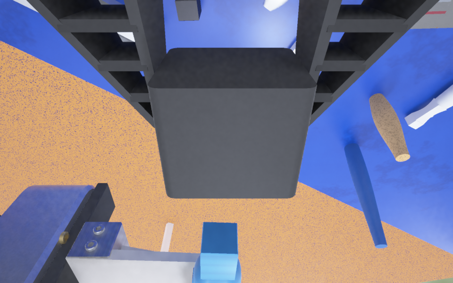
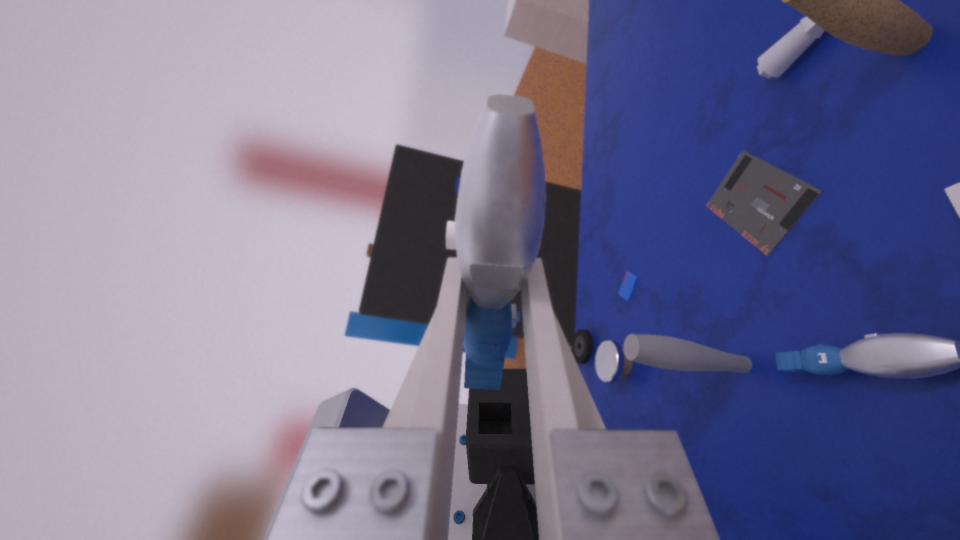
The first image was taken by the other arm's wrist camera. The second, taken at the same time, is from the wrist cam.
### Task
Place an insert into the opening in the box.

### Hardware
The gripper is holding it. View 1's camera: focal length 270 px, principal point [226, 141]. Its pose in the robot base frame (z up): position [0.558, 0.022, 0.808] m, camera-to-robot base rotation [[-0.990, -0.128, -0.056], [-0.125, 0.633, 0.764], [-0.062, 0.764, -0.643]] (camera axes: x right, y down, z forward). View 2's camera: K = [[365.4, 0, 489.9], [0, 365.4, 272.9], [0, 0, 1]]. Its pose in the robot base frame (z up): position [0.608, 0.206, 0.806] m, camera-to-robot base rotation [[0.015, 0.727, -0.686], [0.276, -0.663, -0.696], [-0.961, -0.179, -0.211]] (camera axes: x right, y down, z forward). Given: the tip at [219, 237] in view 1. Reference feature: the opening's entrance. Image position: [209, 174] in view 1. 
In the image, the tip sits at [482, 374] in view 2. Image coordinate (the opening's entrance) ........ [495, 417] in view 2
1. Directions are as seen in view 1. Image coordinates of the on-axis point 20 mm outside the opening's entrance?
[211, 222]

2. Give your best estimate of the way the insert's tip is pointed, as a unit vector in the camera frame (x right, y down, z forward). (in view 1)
[0.05, -0.78, -0.62]

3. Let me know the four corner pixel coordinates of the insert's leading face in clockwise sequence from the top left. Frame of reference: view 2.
[466, 359], [498, 361], [498, 389], [464, 388]

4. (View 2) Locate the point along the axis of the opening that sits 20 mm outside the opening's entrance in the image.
[495, 384]

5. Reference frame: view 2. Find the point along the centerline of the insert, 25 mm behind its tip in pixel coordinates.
[487, 323]

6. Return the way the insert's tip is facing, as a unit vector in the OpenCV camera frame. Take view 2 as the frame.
[-0.07, 0.74, 0.67]

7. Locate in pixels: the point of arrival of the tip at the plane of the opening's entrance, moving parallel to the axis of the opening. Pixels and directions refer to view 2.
[483, 410]

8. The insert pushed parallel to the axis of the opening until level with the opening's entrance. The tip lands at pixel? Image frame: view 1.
[218, 184]

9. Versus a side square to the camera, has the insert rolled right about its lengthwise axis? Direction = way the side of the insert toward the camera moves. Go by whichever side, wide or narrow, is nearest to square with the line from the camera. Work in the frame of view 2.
Yes

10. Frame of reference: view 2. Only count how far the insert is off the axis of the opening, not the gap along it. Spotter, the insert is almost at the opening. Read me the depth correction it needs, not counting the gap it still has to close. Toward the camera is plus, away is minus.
+3 mm

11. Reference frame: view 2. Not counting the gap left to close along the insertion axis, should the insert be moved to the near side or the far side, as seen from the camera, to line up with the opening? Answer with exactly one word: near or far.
near

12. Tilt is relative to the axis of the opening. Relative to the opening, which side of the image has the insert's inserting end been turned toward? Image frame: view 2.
Left

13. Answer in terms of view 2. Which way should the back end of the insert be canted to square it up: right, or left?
It should be canted left.

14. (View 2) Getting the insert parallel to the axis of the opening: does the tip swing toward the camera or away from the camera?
Toward

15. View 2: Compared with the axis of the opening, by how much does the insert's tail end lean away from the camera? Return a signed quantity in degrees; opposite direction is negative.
-3

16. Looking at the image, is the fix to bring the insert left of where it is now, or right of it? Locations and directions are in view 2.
The fix is to bring it right.

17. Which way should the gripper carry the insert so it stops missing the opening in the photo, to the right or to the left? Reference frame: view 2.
It should carry it to the right.

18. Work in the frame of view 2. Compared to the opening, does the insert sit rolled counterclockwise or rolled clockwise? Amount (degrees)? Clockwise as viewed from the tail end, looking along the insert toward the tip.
0°

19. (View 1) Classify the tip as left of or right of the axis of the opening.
Right
